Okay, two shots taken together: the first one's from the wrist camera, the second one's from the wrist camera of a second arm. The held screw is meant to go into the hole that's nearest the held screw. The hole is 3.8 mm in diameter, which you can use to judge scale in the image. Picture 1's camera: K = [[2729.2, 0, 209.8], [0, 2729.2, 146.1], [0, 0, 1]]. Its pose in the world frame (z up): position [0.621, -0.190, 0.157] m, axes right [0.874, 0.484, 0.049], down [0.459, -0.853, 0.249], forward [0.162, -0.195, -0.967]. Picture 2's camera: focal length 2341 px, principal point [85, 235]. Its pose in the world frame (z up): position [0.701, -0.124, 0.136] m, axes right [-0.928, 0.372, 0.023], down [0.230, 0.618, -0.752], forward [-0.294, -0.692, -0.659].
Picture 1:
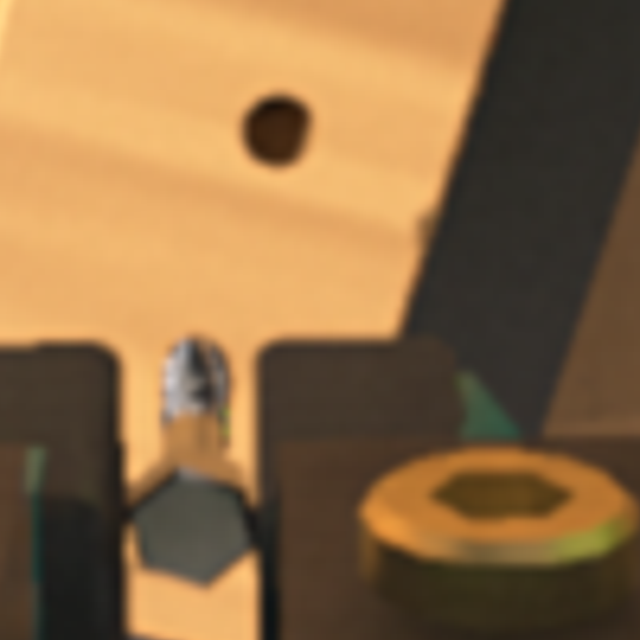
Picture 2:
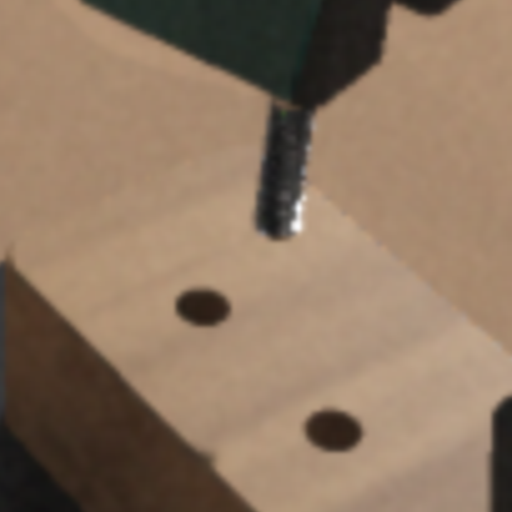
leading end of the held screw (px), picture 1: [197, 365]
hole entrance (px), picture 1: [199, 393]
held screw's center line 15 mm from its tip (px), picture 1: [192, 485]
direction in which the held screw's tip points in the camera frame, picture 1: [0.01, -0.25, 0.97]
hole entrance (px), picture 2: [202, 306]
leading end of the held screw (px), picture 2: [275, 227]
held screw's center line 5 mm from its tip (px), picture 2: [284, 165]
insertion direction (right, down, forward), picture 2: [-0.02, 0.75, 0.66]
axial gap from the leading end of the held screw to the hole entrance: 9.5 mm
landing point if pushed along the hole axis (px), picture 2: [264, 334]
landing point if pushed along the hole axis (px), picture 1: [188, 301]

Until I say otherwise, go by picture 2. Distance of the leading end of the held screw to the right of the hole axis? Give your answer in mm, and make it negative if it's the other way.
4.3

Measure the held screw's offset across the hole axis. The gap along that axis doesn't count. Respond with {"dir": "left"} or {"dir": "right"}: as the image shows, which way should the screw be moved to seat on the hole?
{"dir": "left"}

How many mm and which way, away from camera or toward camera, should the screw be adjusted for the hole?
2.1 mm away from the camera.

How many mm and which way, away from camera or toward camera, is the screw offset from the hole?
2.1 mm toward the camera.

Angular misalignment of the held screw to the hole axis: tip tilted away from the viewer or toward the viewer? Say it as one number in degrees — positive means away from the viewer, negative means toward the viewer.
-3

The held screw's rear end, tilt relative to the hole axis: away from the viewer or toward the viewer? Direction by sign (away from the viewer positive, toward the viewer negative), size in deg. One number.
3
